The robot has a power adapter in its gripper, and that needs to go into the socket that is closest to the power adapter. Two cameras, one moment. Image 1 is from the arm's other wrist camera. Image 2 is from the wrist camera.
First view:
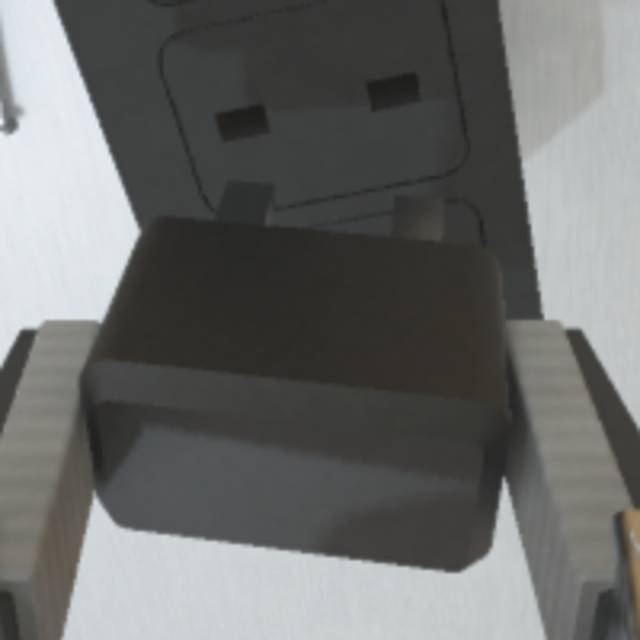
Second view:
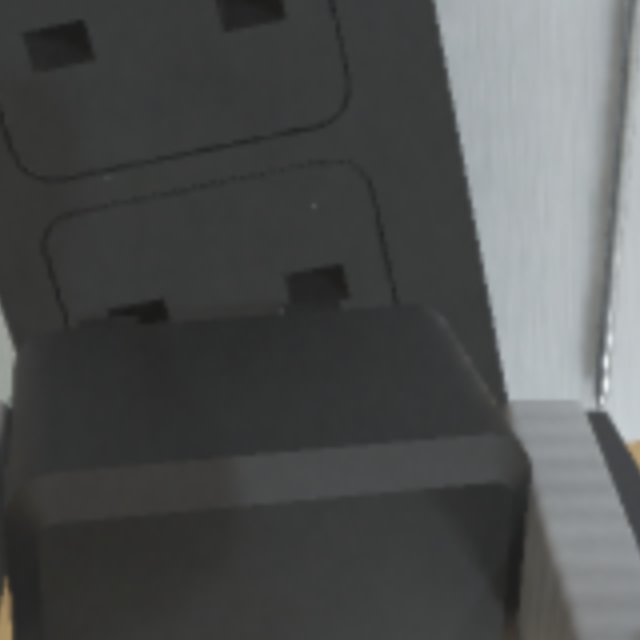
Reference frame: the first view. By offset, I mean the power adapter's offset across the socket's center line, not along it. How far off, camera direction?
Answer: 5.9 mm too far from the camera.
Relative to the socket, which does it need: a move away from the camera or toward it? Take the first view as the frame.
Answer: toward
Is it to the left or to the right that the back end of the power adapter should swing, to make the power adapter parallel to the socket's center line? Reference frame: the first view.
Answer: Right
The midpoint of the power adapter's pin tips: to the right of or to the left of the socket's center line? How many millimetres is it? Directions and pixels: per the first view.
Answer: Right, 1.1 mm
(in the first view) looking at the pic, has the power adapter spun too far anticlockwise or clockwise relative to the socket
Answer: clockwise
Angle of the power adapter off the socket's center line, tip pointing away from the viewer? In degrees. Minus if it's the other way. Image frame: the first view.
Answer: -2
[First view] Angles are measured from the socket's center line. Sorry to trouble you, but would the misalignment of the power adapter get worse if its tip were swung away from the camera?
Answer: No
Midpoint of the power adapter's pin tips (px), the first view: (333, 199)
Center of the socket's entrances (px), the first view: (317, 107)
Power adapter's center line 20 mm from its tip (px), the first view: (315, 306)
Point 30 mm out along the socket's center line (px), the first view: (329, 240)
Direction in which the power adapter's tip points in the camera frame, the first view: [0.14, -0.50, 0.85]
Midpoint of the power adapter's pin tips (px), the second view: (209, 324)
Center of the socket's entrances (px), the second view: (227, 304)
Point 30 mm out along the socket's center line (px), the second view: (220, 460)
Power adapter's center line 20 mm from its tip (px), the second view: (235, 428)
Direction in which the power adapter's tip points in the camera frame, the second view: [-0.14, -0.30, 0.94]
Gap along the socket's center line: 14.1 mm
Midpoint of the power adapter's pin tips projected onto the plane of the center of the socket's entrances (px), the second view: (214, 262)
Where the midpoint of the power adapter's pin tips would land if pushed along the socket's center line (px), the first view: (328, 141)
